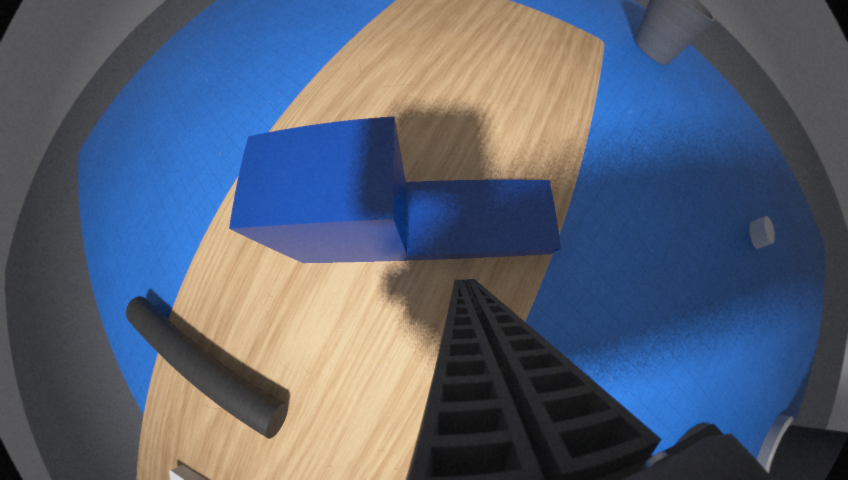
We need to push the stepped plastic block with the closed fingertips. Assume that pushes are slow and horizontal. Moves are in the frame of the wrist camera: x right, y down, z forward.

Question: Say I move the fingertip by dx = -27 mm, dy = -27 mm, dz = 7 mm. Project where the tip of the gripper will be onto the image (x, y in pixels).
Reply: (415, 235)

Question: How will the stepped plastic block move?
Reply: It slides, and turns counterclockwise by about 10° (seen from above).

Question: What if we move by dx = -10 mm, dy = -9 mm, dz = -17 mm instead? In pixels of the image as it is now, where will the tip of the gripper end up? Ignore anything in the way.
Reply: (448, 272)

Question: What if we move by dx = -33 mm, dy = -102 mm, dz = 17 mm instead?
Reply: (405, 115)

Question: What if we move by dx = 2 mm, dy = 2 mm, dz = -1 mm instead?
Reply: (468, 288)

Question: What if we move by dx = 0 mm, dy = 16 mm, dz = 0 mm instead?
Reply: (464, 314)
